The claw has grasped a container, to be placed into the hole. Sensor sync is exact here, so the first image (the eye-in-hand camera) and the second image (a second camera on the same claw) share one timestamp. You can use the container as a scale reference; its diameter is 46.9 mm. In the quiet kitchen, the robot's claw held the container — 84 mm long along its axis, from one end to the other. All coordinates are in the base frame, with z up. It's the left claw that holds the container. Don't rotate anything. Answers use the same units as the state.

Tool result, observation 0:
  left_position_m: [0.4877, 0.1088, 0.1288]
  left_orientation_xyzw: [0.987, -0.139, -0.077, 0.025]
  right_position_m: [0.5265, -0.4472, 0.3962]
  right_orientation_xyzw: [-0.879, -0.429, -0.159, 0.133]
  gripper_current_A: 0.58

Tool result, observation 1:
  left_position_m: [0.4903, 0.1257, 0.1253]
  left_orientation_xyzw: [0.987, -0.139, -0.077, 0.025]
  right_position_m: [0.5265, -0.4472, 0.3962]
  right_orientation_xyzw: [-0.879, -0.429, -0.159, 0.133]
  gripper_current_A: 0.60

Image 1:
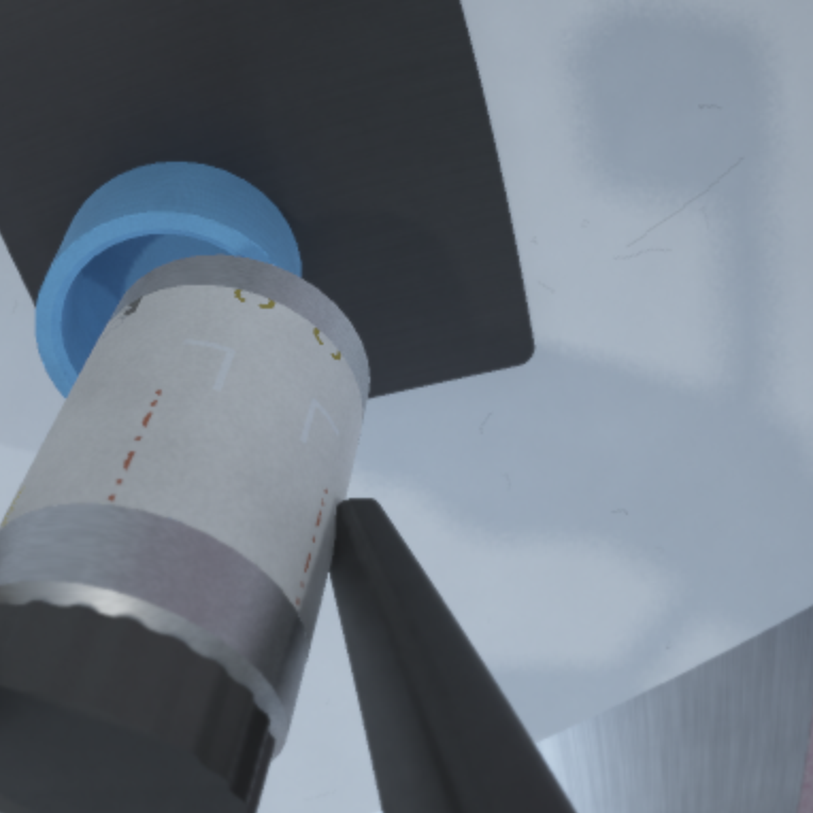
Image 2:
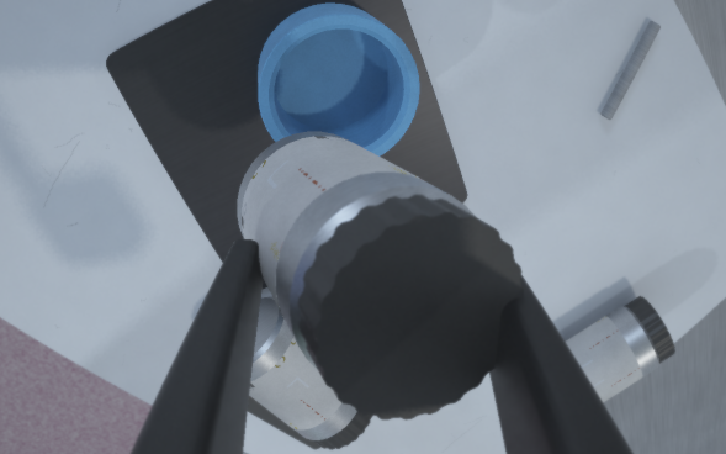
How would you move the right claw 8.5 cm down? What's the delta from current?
[0.0000, 0.0000, -0.0850]
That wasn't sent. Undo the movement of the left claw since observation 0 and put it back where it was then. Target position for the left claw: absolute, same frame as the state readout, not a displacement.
[0.4877, 0.1088, 0.1288]
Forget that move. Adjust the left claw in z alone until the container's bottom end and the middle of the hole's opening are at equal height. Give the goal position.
[0.4903, 0.1257, 0.0797]
